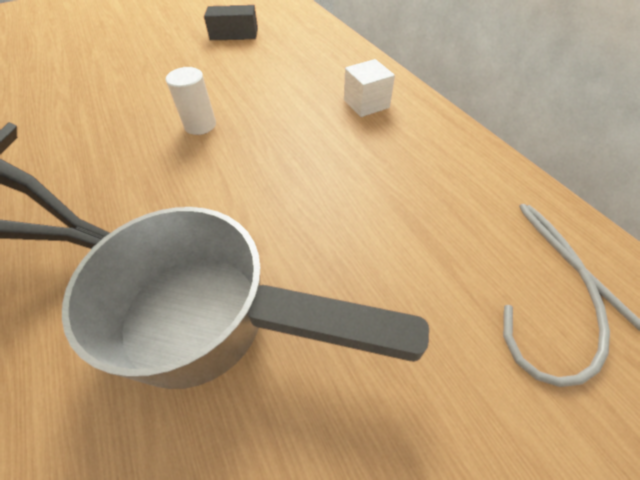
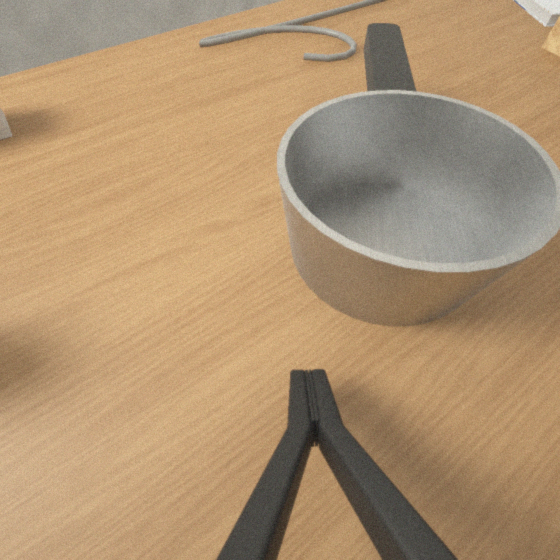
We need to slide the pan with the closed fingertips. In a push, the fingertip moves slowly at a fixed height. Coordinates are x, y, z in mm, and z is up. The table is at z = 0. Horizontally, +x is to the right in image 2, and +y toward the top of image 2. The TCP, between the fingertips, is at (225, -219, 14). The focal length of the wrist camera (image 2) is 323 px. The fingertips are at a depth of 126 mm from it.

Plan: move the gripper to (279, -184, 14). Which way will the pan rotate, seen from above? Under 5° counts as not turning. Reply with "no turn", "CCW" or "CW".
CCW

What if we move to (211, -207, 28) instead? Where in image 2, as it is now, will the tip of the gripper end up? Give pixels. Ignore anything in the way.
(269, 338)
